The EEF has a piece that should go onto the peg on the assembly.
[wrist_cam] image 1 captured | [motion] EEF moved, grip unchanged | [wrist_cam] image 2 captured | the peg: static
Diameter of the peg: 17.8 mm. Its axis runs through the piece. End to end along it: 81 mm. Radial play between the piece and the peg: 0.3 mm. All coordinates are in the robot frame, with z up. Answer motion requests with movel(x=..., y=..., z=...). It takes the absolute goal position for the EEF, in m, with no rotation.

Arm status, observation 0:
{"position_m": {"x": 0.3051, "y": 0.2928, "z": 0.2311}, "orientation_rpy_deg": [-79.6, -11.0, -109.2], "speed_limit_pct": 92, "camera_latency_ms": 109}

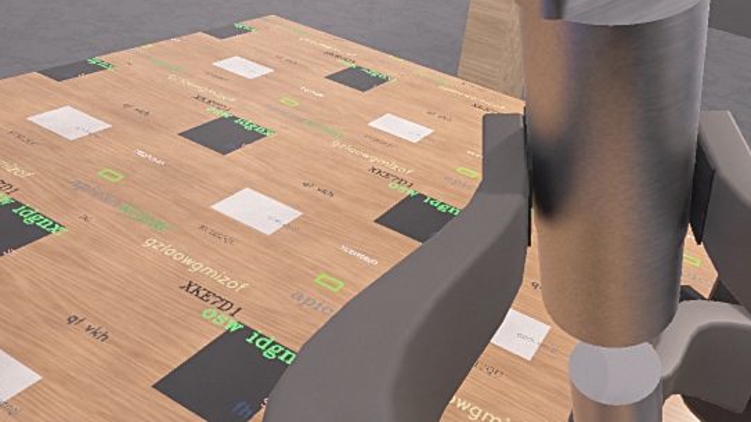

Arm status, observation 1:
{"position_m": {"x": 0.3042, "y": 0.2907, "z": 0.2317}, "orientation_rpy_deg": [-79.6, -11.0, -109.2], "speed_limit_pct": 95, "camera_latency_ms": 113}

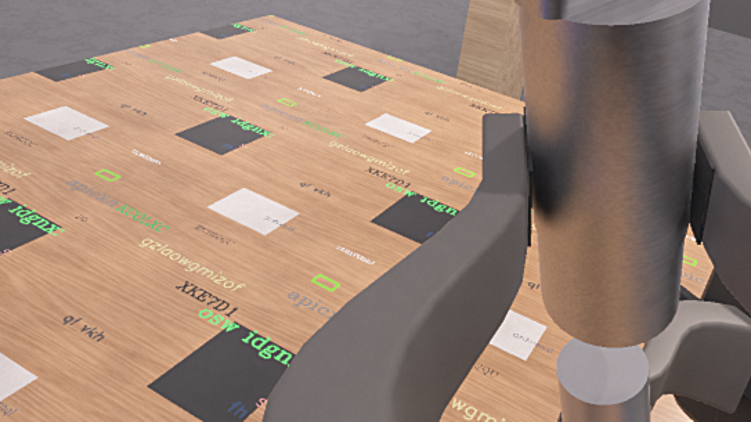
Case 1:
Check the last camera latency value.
113 ms
